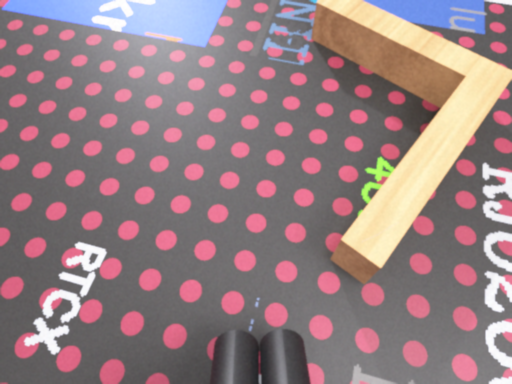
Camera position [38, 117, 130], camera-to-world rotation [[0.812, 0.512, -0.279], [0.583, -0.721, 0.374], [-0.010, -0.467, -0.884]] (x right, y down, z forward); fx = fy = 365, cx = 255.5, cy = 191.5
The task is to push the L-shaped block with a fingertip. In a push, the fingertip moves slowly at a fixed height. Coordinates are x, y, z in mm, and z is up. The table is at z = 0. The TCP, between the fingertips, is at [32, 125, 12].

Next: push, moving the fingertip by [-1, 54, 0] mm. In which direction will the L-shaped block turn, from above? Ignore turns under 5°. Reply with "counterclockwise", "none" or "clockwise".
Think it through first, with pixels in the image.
The push goes from [259, 347] to [345, 211].
In the image, it goes mostly up.
The center of mass is at [409, 108].
The push's line passes through the center of mass.
Pushing up, through the center of mass, slides it with almost no turn.
Answer: none
